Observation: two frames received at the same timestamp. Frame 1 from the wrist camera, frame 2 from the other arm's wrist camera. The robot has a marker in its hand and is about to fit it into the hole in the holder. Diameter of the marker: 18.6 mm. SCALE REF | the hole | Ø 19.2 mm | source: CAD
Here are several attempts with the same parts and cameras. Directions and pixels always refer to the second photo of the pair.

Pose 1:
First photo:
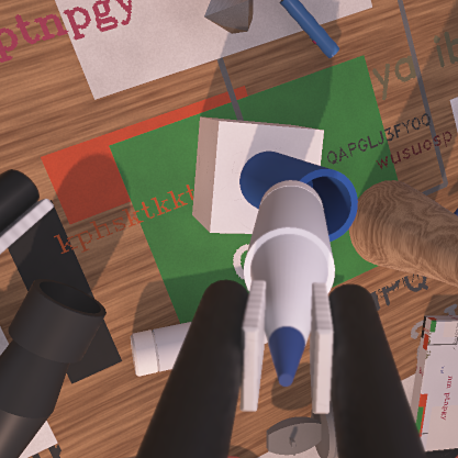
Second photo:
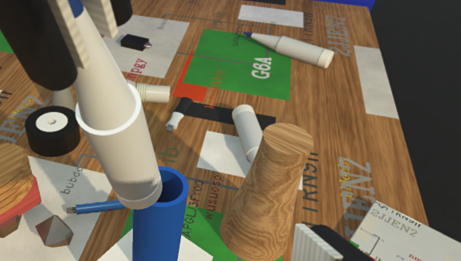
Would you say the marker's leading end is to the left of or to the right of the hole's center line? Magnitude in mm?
left, 8.9 mm

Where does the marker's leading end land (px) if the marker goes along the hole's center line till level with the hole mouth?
(138, 205)

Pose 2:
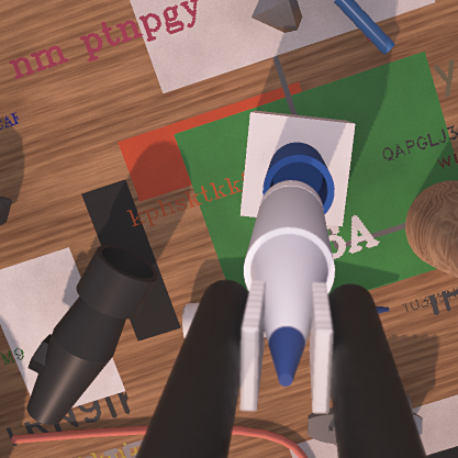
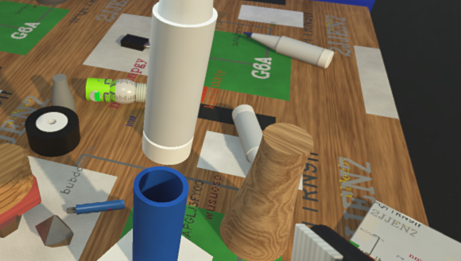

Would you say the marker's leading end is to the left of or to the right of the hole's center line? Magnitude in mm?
right, 0.8 mm

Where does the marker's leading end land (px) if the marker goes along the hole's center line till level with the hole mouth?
(162, 191)

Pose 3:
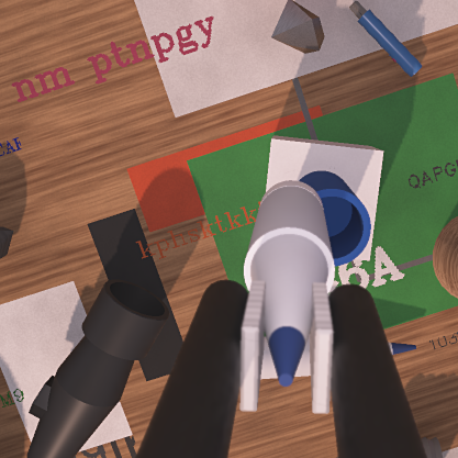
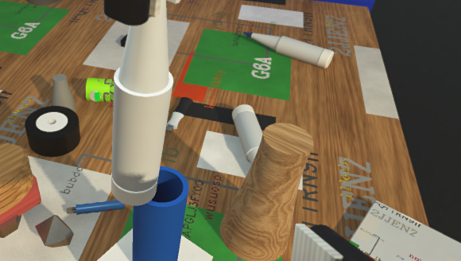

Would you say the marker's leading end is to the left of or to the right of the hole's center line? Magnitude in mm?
left, 11.5 mm

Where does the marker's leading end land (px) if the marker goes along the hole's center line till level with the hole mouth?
(133, 196)
